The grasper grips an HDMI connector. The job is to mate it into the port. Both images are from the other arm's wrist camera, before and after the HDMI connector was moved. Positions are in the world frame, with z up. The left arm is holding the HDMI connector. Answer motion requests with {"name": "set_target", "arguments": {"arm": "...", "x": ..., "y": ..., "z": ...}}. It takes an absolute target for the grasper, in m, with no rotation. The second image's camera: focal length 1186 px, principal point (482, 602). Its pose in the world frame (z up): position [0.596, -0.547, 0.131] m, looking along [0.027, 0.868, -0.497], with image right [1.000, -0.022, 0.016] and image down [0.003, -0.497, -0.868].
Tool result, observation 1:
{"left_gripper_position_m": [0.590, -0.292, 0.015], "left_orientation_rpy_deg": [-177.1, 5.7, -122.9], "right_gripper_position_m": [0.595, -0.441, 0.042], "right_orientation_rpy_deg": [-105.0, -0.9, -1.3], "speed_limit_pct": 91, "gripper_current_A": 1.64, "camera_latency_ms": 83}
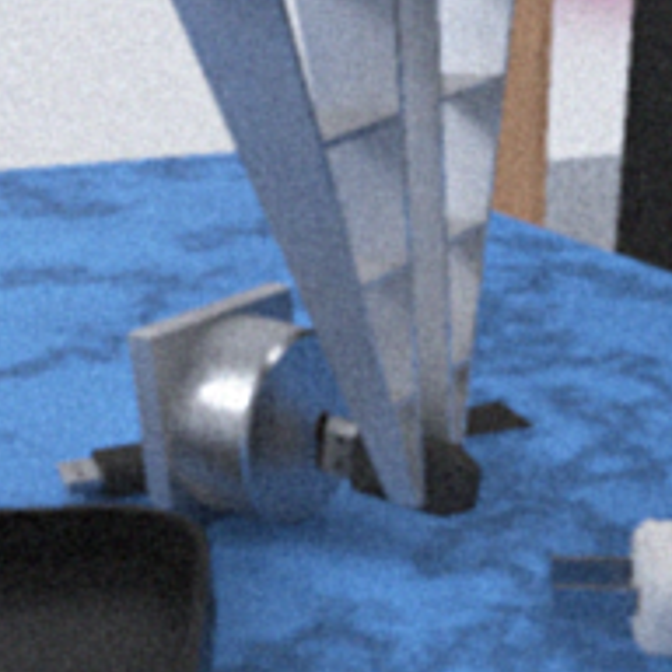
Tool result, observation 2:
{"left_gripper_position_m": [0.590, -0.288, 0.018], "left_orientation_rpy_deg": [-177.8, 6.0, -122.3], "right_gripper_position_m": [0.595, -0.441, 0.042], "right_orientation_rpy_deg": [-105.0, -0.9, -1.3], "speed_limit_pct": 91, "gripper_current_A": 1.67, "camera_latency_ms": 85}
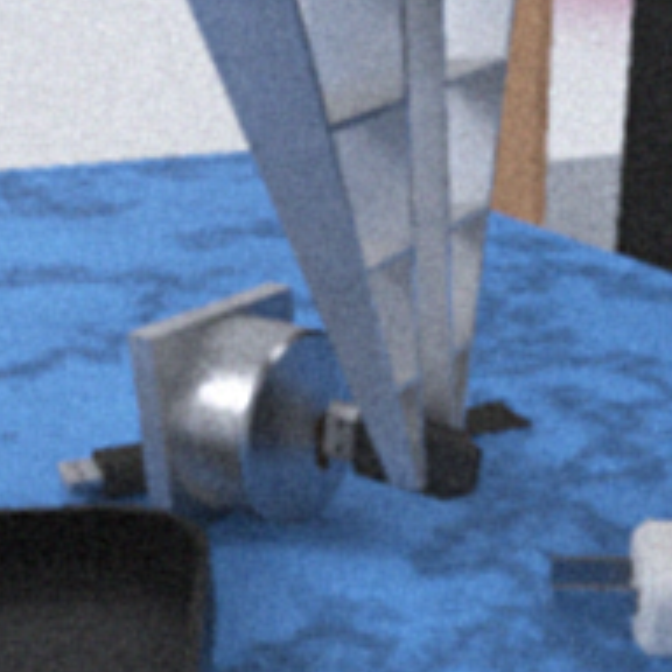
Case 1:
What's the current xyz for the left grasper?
[0.590, -0.288, 0.018]
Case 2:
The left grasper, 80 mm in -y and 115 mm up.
{"name": "set_target", "arguments": {"arm": "left", "x": 0.590, "y": -0.368, "z": 0.133}}
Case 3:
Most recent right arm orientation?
[-105.0, -0.9, -1.3]
